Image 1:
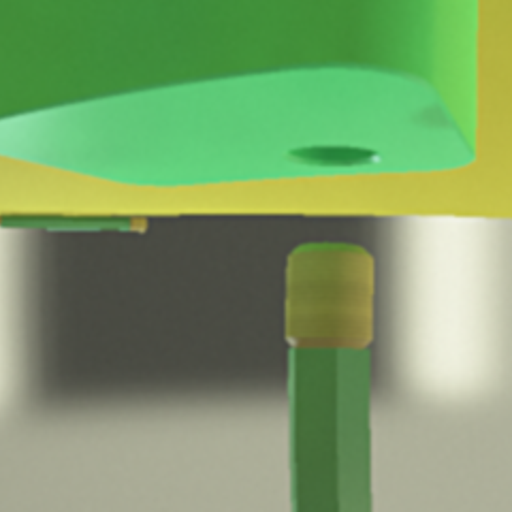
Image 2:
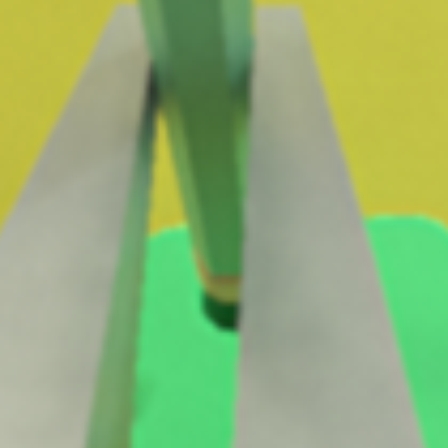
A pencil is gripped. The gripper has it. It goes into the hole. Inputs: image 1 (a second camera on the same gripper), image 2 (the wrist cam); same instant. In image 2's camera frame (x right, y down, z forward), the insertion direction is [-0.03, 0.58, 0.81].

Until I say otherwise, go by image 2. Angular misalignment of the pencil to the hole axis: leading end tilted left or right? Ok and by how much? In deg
right, 1 degree
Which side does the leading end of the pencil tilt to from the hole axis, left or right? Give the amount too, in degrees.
right, 1 degree
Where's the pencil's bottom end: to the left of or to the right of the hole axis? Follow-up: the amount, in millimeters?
0.0 mm
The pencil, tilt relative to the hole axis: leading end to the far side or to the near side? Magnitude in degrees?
far side, 7 degrees
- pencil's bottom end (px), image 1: [331, 249]
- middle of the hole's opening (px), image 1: [333, 156]
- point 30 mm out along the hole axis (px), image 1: [334, 439]
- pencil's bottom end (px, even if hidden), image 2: [232, 269]
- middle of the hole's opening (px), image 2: [235, 298]
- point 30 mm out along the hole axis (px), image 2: [226, 199]
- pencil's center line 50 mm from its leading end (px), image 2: [210, 116]
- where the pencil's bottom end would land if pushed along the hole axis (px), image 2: [235, 298]
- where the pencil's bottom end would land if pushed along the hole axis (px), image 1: [332, 156]
